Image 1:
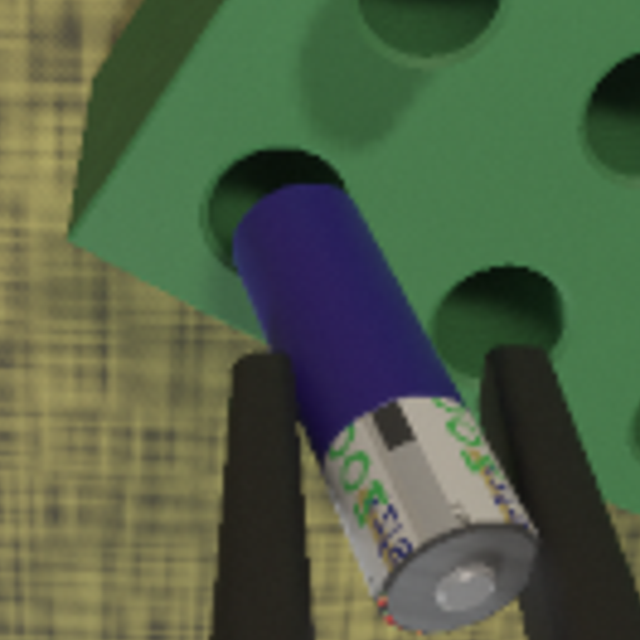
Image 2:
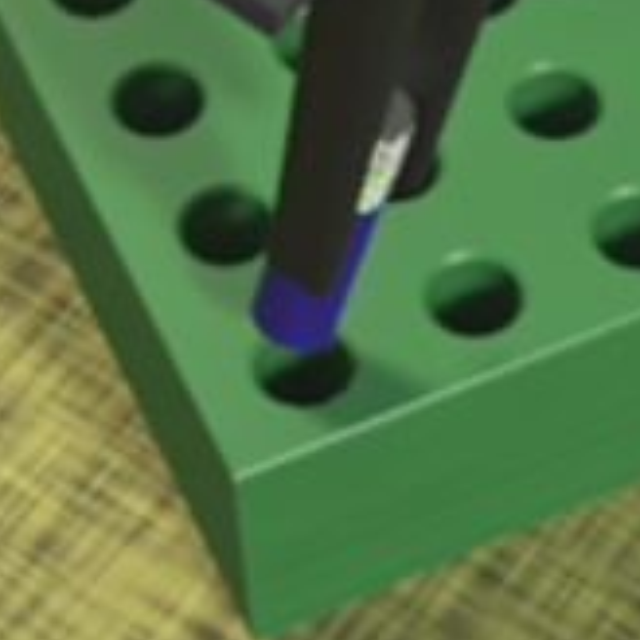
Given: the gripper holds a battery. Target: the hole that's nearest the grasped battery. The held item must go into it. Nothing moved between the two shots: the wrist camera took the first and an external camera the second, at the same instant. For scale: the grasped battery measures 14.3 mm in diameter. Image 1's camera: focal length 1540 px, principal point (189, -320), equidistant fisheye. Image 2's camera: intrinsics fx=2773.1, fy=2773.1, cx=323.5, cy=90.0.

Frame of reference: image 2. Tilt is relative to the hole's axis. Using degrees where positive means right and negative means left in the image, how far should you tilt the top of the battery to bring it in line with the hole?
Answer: -16°
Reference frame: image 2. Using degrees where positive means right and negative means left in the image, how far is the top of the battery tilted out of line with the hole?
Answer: 16°
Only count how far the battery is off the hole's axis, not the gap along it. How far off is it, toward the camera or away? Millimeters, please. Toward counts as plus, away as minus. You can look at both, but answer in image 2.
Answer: -2.3 mm
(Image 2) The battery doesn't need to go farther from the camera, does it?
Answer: No, it doesn't.
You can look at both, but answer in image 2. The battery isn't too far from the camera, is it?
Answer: Yes, it is.
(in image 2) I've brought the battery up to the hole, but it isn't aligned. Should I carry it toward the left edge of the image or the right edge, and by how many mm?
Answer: The right edge, 0.9 mm
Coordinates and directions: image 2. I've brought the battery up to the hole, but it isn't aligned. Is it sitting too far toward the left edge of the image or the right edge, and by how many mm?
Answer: The left edge, 0.9 mm
